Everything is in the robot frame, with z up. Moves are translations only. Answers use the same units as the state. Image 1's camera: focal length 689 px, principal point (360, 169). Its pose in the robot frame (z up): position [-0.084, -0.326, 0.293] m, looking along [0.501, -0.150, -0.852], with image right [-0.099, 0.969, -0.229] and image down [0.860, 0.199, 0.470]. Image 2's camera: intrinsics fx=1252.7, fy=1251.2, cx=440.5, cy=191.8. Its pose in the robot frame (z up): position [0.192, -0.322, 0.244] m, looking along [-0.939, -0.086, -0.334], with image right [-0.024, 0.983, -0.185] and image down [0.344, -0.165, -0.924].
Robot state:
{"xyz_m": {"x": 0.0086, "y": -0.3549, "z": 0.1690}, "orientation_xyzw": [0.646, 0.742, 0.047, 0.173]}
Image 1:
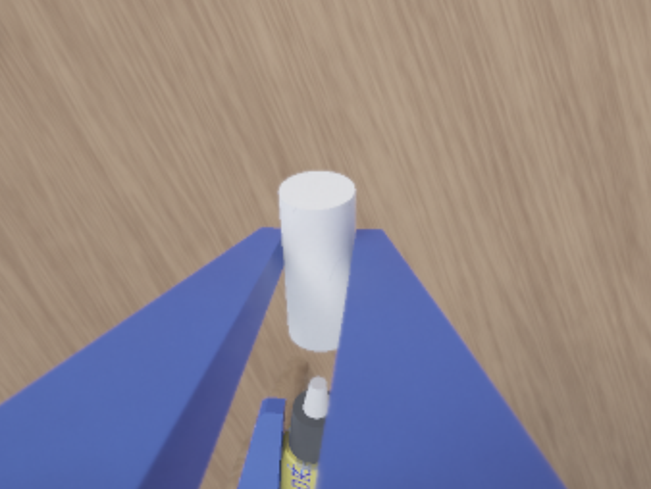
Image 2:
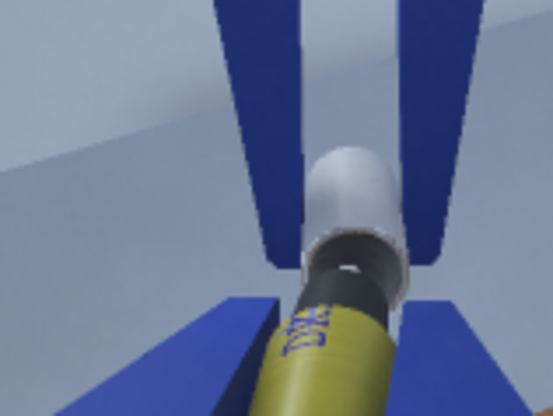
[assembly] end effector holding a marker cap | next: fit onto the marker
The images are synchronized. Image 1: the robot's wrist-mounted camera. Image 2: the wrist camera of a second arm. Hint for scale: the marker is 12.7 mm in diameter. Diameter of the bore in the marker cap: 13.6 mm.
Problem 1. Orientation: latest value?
[0.646, 0.742, 0.047, 0.173]
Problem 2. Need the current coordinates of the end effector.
{"x": 0.0086, "y": -0.3549, "z": 0.1690}
